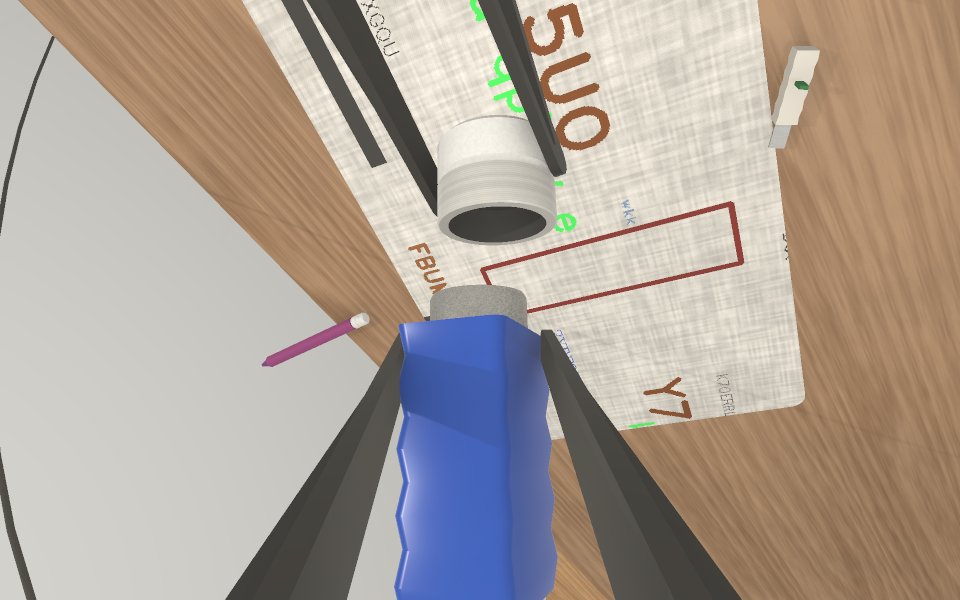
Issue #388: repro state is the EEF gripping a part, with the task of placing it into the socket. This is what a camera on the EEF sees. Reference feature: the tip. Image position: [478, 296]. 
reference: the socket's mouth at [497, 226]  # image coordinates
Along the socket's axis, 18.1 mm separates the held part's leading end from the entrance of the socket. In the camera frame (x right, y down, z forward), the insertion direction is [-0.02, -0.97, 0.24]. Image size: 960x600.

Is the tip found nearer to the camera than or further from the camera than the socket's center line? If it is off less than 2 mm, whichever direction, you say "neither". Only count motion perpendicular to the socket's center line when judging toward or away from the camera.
further

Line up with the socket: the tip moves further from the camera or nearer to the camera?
nearer

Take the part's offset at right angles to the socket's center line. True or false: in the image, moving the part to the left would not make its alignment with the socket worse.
False

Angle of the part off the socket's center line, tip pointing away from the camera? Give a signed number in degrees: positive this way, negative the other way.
0

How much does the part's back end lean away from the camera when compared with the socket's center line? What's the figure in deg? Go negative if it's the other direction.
0

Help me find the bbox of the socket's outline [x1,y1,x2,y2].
[448, 206, 545, 242]

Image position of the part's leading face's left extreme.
[432, 297]

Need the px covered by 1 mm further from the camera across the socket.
1.4

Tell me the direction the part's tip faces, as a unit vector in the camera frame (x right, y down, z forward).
[-0.02, -0.97, 0.24]

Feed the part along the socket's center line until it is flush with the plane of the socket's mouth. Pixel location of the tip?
[476, 231]
